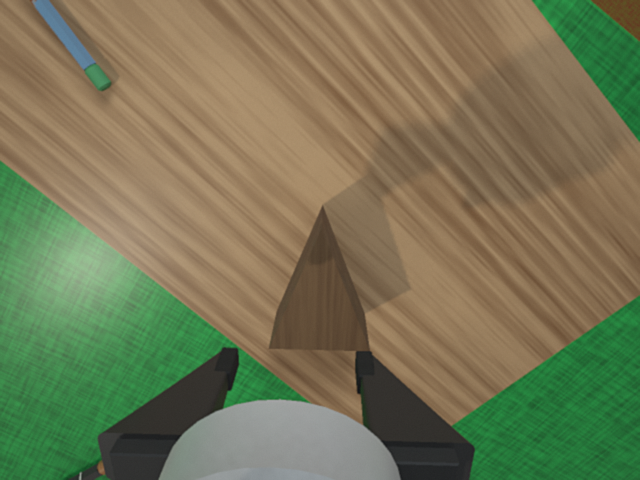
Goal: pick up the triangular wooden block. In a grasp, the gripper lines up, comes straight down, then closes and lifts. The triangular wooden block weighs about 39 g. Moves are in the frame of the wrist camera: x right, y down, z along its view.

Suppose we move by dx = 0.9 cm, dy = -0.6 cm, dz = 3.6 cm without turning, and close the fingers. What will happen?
The fingers miss it, and close on air.

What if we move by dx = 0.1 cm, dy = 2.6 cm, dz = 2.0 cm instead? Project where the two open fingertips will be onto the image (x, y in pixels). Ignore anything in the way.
[248, 404] and [352, 407]

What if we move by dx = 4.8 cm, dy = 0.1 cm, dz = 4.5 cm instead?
[352, 335] and [444, 337]

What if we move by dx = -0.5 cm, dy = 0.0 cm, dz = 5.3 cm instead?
[247, 329] and [336, 331]

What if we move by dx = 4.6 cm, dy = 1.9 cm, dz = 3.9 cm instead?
[348, 373] and [444, 375]

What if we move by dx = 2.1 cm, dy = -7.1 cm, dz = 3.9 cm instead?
[296, 188] and [392, 190]

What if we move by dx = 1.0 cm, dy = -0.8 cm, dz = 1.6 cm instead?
[267, 327] and [374, 330]

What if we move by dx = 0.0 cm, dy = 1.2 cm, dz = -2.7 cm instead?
[224, 413] and [361, 417]
